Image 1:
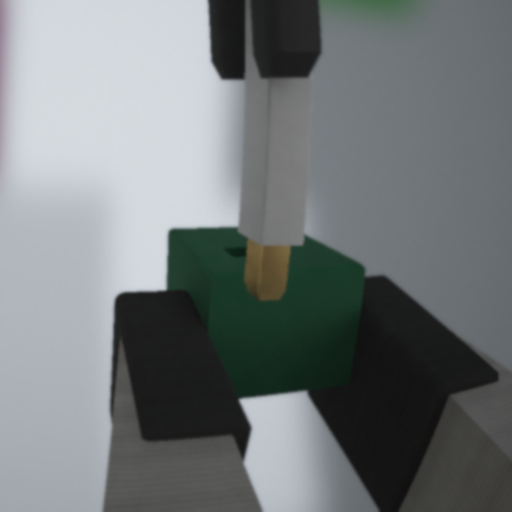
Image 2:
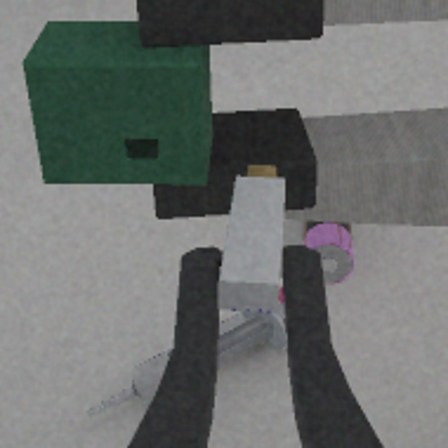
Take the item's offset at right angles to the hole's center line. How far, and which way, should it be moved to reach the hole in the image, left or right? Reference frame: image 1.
2.9 mm left
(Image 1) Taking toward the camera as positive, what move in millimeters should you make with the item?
-17.8 mm
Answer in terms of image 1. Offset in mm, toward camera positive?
17.8 mm
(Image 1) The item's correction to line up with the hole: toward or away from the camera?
Away
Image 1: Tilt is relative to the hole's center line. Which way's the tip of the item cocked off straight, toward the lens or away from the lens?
Toward
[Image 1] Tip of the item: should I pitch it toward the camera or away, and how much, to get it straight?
Away, 2.8°
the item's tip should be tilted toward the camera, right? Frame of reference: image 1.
no
